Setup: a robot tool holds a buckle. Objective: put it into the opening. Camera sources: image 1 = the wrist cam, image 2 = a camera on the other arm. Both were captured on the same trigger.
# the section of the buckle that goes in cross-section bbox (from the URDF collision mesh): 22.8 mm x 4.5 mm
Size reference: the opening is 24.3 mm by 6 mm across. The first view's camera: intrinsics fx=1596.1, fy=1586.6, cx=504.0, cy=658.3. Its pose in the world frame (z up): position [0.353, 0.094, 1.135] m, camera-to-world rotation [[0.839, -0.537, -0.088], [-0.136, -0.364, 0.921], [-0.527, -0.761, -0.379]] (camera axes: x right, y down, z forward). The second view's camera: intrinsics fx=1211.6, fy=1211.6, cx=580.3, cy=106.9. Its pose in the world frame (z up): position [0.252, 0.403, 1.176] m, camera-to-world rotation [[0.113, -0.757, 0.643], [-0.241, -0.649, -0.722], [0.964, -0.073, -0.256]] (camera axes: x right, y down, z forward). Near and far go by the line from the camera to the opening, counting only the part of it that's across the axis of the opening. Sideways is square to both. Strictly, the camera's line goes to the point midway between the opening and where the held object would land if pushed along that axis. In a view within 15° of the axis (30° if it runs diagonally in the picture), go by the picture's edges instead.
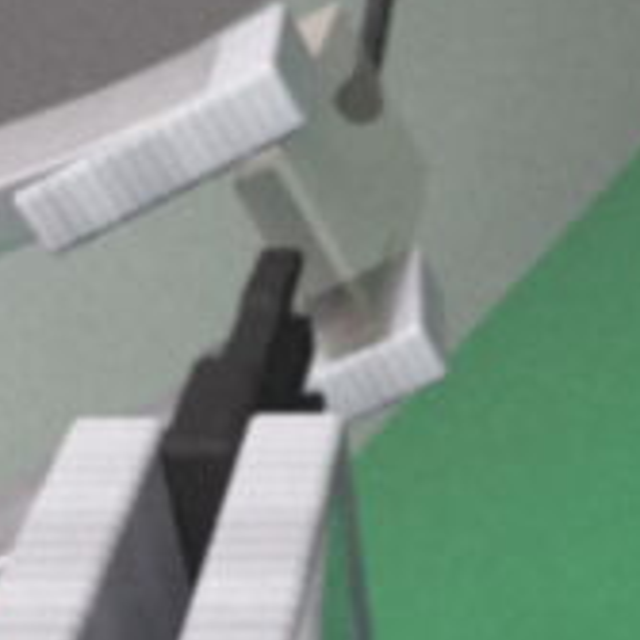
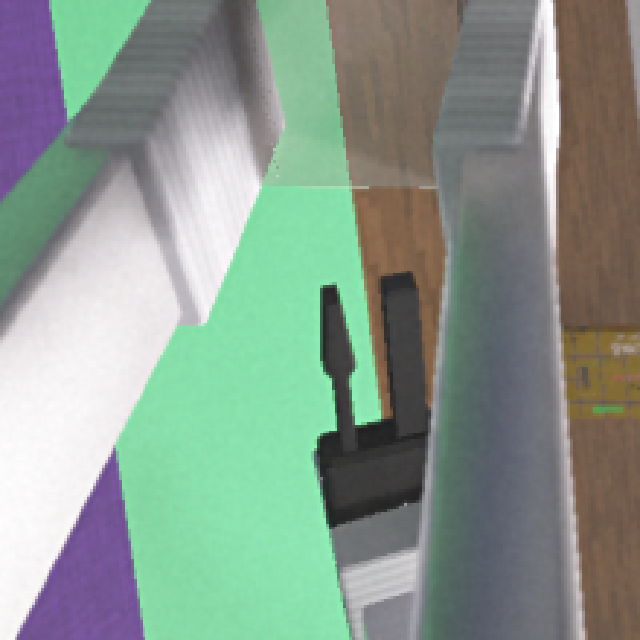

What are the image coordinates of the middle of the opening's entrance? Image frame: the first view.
(303, 261)

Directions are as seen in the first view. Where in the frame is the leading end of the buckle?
(294, 330)

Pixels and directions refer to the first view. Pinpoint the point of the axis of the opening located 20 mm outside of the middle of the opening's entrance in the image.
(276, 340)

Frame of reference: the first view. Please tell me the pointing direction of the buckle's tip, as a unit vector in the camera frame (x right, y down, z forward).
[0.06, -0.67, 0.74]

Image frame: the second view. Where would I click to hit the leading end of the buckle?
(398, 281)

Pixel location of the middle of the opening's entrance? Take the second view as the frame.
(377, 168)

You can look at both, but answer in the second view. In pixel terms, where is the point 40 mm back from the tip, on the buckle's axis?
(415, 493)

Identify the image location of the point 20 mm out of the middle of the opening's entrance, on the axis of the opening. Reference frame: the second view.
(394, 293)

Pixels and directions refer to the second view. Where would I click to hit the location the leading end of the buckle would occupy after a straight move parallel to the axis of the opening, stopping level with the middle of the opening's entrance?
(382, 158)

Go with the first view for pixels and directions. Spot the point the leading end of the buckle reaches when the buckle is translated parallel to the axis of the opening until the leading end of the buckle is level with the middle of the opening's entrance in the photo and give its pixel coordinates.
(320, 252)

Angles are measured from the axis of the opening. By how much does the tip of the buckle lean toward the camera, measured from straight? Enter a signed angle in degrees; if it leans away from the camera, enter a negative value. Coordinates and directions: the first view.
2°

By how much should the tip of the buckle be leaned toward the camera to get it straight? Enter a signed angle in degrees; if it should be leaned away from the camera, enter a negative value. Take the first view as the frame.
-2°

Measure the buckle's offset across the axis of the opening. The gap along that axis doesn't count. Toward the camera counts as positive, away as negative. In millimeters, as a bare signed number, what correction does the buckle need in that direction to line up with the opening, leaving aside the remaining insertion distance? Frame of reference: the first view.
-1.9

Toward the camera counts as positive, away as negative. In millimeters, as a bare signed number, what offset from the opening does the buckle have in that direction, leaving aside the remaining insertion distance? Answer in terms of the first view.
1.9

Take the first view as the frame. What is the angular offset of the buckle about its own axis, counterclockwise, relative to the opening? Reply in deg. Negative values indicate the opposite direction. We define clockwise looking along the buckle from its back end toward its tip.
-23

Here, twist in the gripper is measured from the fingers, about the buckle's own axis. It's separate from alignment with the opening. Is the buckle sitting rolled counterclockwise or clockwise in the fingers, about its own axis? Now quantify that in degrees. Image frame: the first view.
0°

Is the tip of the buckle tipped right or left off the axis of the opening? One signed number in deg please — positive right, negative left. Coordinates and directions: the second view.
2
